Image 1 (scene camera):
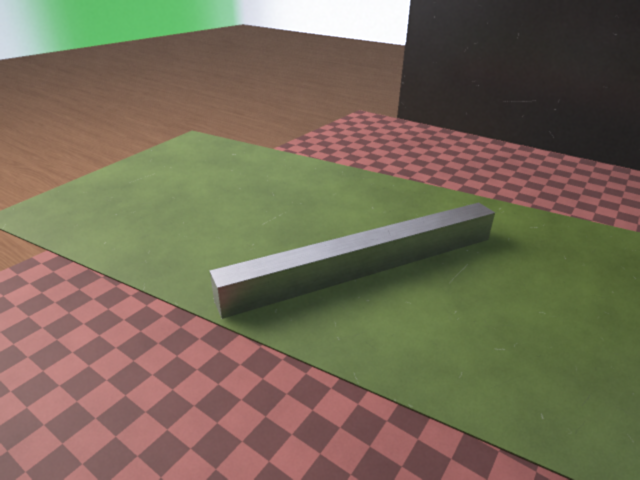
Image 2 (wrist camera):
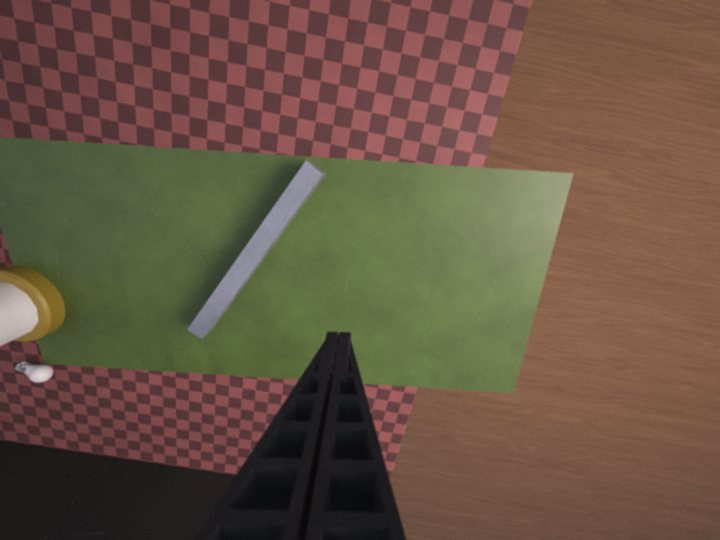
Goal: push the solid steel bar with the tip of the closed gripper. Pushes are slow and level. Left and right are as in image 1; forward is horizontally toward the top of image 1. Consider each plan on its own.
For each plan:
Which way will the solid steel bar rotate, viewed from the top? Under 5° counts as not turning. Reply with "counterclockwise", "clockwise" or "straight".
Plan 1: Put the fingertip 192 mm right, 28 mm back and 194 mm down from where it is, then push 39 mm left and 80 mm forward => counterclockwise
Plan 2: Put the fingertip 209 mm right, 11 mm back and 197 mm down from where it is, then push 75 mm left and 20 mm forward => counterclockwise
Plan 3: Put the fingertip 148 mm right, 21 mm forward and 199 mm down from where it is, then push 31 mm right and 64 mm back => clockwise
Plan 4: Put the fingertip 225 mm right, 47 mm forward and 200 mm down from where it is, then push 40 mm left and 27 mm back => straight
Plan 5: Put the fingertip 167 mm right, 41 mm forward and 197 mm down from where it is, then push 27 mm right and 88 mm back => clockwise
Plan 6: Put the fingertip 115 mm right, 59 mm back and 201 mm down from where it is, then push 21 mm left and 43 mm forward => clockwise
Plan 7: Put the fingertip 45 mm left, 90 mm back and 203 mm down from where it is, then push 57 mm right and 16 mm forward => straight
